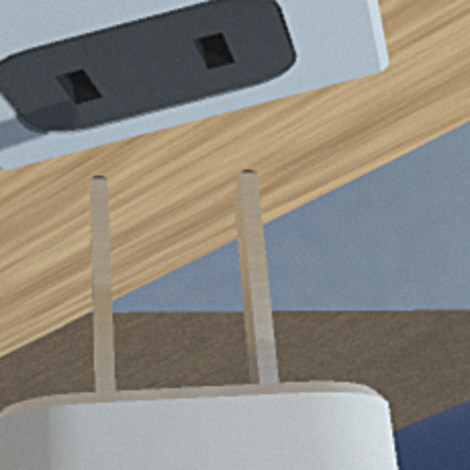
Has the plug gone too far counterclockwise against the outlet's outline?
No
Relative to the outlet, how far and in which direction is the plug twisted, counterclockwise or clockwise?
It's twisted 14° clockwise.
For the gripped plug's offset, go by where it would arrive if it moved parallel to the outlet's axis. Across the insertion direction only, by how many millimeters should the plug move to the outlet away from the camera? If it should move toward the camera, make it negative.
-0.9 mm
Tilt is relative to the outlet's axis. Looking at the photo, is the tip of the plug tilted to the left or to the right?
To the right.
